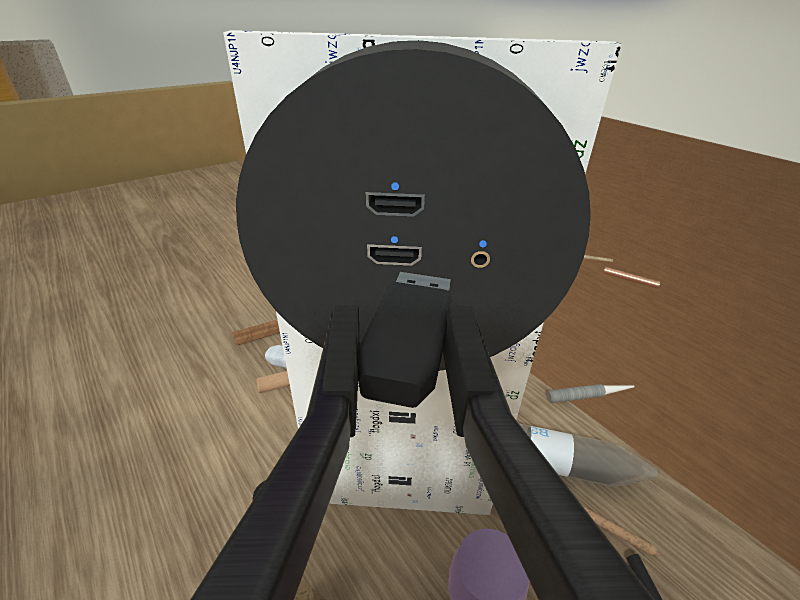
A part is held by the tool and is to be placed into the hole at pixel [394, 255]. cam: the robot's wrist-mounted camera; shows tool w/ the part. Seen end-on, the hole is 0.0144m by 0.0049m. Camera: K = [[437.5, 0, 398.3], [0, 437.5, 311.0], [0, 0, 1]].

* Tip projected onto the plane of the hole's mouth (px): [425, 260]
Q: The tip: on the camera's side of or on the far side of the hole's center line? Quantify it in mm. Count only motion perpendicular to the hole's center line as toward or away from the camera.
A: 0.9 mm to the far side
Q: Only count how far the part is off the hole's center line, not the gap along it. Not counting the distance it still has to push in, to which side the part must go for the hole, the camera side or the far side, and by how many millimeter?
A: To the camera side, 0.9 mm.
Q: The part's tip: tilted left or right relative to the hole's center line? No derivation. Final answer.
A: Right
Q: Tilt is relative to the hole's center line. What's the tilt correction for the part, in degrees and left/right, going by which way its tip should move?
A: 9° left
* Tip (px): [424, 281]
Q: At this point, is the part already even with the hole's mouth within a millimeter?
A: No
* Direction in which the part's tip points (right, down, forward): [0.22, -0.58, 0.78]
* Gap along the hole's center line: 11.4 mm
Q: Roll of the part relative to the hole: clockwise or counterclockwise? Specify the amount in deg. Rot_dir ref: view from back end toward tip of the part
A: 1° clockwise
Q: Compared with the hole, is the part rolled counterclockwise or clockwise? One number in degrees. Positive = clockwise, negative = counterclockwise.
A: 1
